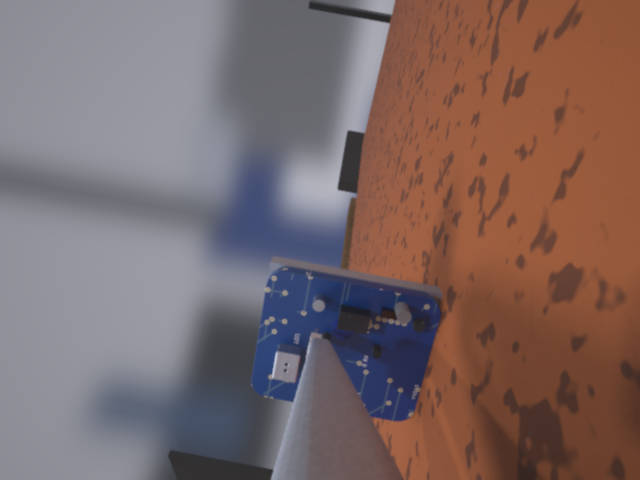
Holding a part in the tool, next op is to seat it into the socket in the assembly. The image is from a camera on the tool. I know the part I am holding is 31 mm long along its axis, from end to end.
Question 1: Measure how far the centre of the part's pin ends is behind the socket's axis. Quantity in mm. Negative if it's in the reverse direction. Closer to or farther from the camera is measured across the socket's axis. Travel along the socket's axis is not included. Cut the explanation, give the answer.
-16.5
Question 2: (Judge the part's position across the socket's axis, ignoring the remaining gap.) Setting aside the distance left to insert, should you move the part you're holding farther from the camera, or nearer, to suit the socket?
Farther
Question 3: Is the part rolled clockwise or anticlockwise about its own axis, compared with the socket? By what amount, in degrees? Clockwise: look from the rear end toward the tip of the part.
Can't tell exactly from this view: probably between 23 degrees clockwise and 5 degrees anticlockwise. A closer look or another angle would help.
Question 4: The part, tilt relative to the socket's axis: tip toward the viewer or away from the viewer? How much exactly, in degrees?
Can't tell exactly from this view: probably between 20 degrees toward and 17 degrees away. I'd look again from closer, or from another side.
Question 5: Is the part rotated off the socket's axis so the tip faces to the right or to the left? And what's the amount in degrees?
Unclear from this view: probably between 23 degrees left and 11 degrees right. I'd look again from closer, or from another side.
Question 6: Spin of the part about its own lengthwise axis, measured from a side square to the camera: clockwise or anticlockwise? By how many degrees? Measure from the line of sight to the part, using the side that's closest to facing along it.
Hard to tell from this view: somewhere between 24 degrees clockwise and 5 degrees anticlockwise. A closer look or another angle would help.
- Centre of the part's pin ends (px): (316, 332)
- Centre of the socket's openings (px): (286, 367)
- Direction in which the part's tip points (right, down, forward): [0.06, -0.26, 0.96]
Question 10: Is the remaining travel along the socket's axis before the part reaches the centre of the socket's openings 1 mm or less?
Yes
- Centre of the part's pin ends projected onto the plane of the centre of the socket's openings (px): (316, 332)
